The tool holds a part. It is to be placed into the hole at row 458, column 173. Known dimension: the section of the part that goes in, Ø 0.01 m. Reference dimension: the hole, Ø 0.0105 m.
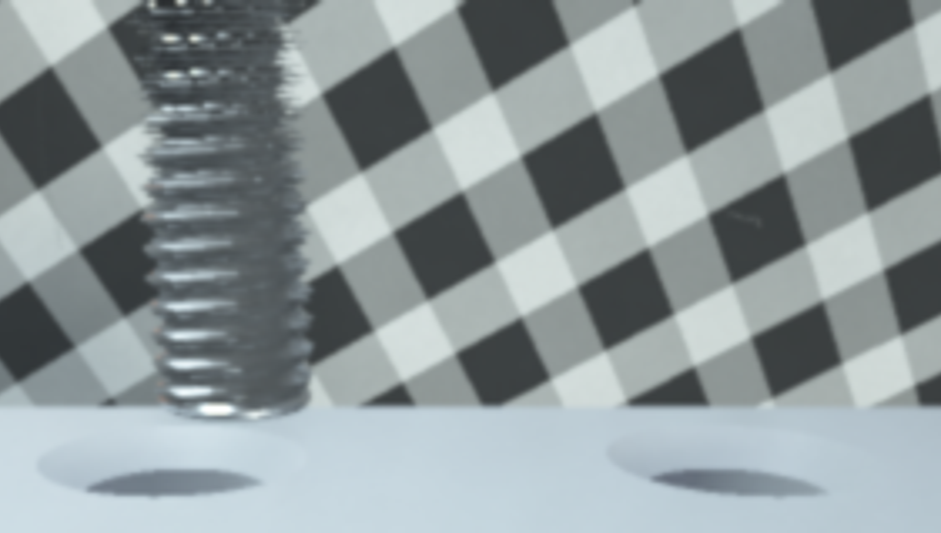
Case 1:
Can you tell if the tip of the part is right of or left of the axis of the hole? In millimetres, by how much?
right, 4 mm
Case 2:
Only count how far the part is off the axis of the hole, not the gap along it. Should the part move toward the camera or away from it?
toward
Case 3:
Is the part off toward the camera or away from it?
away
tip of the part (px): (235, 402)
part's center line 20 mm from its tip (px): (217, 24)
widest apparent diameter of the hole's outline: 195 px
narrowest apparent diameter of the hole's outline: 51 px
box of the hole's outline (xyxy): [74, 434, 269, 485]
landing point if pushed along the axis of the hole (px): (235, 406)
